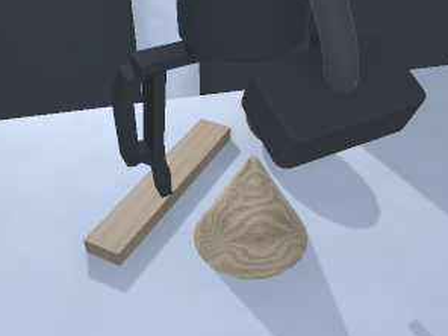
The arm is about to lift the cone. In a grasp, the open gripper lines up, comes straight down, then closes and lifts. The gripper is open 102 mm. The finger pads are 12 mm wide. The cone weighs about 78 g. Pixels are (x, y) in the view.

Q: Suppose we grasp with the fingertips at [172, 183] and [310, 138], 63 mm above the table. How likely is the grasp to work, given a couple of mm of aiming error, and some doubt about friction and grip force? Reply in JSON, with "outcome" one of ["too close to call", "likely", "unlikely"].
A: {"outcome": "too close to call"}
